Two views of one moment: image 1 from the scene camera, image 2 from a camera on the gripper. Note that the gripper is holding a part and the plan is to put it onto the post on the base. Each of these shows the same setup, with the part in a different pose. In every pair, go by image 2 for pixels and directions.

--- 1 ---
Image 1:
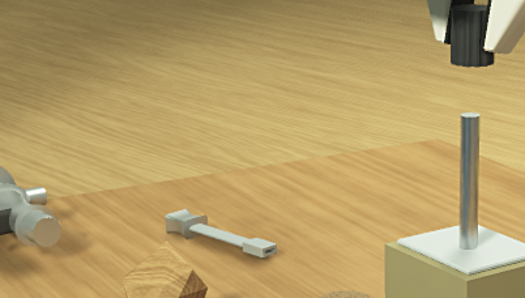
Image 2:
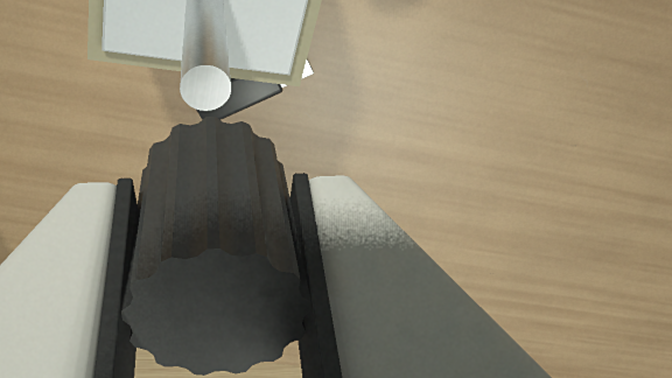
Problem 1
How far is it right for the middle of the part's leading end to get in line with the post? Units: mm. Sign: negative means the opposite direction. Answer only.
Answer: -0.8
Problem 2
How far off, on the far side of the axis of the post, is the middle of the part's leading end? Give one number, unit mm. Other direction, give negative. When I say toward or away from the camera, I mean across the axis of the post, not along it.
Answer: 1.5
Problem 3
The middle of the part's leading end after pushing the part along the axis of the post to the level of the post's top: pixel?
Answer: (211, 97)

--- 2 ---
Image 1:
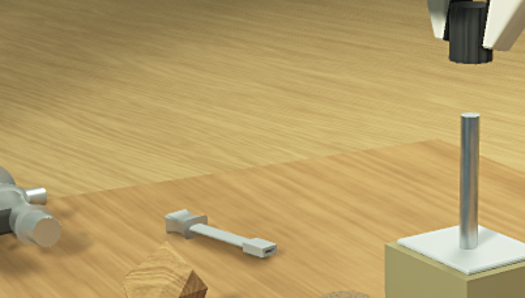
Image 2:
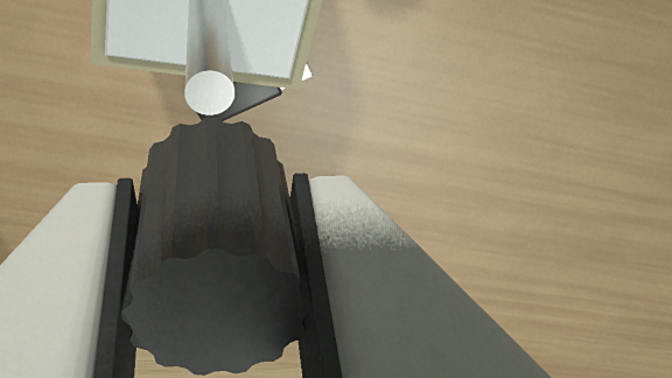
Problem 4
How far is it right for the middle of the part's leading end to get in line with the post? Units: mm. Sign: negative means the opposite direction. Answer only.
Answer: -0.1
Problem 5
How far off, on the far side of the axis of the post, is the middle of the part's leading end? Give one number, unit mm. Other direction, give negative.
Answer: 0.0
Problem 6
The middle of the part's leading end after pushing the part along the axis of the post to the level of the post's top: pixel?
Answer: (210, 93)
